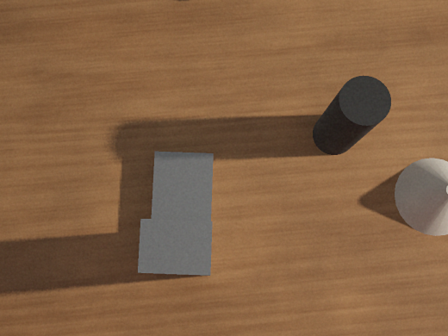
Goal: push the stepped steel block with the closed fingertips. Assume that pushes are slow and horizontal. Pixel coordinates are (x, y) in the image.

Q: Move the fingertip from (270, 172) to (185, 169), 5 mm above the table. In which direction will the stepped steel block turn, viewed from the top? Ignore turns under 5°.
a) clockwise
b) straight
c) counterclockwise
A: c

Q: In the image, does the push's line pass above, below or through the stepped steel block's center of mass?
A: Above it

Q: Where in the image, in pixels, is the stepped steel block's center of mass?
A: (179, 235)

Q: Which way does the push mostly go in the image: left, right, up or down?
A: left
